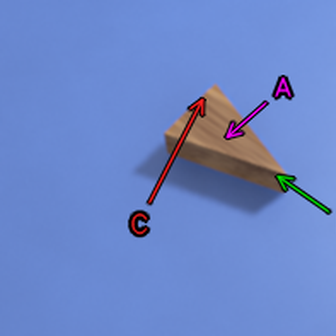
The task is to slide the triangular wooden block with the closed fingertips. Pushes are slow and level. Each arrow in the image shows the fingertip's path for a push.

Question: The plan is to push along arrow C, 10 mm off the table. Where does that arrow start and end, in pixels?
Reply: From [149, 202] to [202, 99]

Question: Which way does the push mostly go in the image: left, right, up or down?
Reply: up

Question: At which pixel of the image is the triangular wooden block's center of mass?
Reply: [221, 139]

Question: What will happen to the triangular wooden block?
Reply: It slides, and turns clockwise by about 65° (seen from above).
